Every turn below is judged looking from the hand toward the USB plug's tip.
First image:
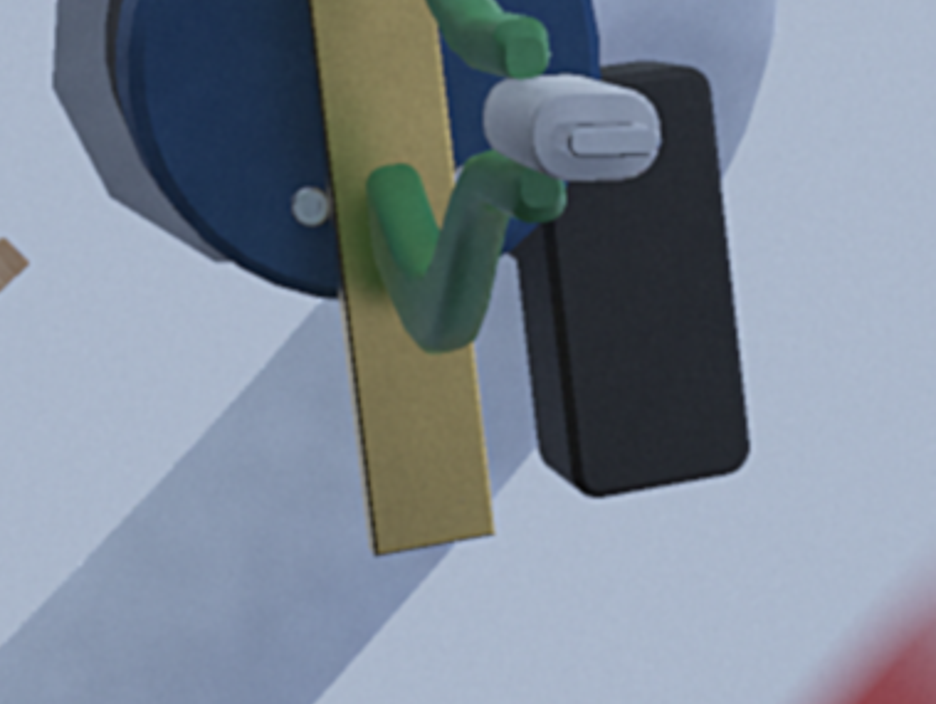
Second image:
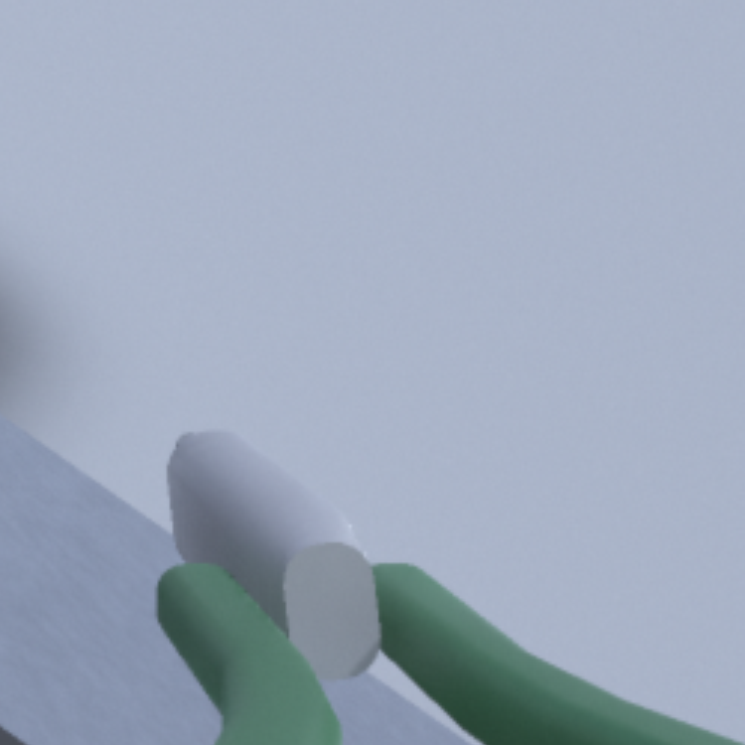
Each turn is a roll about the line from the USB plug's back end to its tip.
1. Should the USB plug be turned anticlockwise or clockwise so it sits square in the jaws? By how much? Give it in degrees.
clockwise, 6 deg
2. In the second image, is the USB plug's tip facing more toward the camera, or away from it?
away
